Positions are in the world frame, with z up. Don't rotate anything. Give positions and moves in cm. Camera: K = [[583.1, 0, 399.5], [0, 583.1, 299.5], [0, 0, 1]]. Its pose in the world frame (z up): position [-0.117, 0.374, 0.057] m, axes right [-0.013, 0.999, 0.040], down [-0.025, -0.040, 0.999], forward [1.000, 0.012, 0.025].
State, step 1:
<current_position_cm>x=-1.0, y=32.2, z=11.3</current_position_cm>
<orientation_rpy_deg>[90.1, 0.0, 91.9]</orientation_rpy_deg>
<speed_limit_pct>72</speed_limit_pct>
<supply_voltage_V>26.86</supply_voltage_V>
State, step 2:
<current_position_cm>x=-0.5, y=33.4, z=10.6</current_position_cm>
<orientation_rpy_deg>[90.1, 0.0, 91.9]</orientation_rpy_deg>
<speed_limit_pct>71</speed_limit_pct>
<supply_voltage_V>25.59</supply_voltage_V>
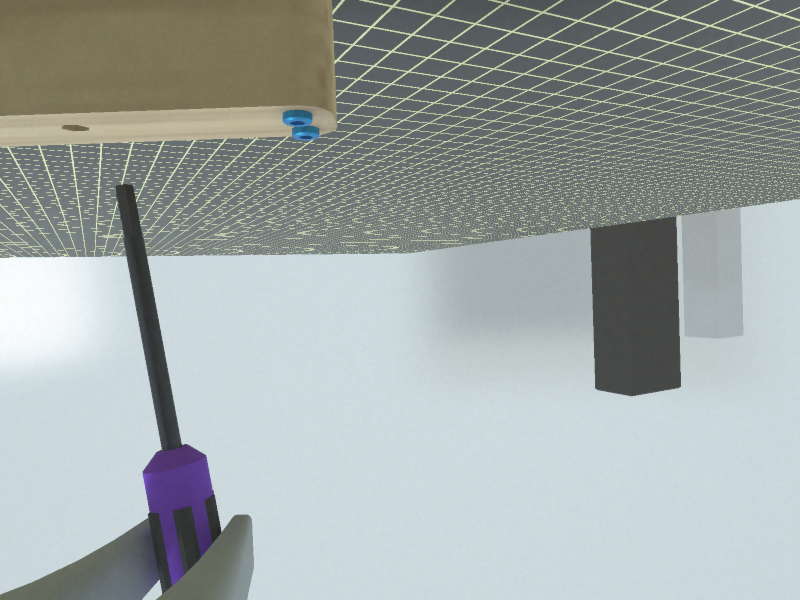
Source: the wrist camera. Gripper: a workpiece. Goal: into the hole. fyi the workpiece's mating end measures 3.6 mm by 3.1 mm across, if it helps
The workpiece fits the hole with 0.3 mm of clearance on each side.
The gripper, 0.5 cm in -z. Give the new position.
x=-0.5, y=33.4, z=10.1
